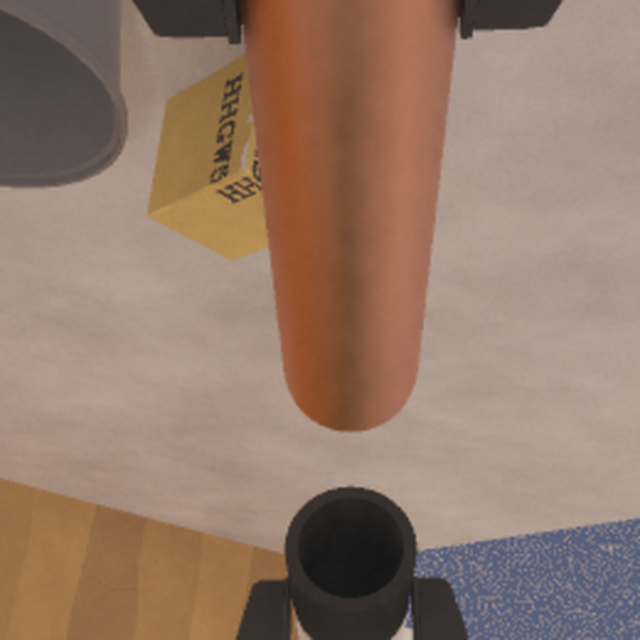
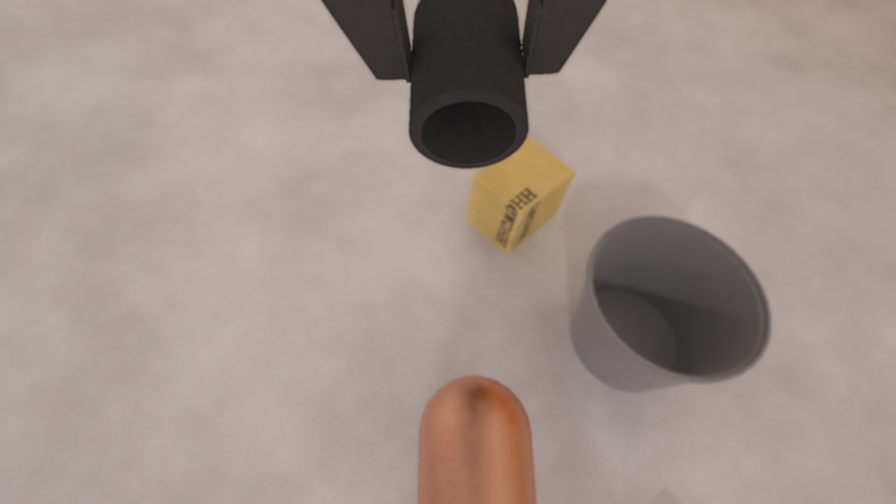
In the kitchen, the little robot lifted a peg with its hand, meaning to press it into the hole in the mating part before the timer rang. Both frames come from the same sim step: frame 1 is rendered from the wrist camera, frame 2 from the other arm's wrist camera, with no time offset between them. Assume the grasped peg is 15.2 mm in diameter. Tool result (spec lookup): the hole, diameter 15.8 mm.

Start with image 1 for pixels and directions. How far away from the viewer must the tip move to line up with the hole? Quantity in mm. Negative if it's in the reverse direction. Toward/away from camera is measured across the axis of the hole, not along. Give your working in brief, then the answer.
Image 1: tip at (350, 395), hole at (350, 547)
Image 2: tip at (473, 376), hole at (468, 135)
Let g be the gap along the axis, d the offset away from image 1's camera, and s the offset to the right in image 1
s ≈ 0.1 mm
In image 1 it looks 18.0 mm out along the axis: 0.33 g + 0.94 d = 18.0
In image 2 it looks 33.2 mm out along the axis: 0.78 g + 0.63 d - 0.01 s = 33.2
Solving: g = 37.8 mm, d = 5.9 mm
Final answer: -5.9
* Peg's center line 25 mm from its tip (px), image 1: (350, 279)
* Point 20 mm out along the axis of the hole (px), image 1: (350, 497)
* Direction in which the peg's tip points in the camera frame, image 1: [0.03, 0.37, 0.93]
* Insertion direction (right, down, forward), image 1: [0.03, 0.37, 0.93]
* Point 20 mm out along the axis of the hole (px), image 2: (471, 245)
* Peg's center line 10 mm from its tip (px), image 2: (475, 454)
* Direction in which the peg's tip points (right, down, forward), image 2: [0.00, -0.91, 0.42]
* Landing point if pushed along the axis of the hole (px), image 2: (467, 156)
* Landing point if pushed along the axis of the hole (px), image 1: (351, 510)

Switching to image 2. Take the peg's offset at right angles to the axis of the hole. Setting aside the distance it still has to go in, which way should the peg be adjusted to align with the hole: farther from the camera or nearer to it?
Nearer

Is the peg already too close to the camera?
No
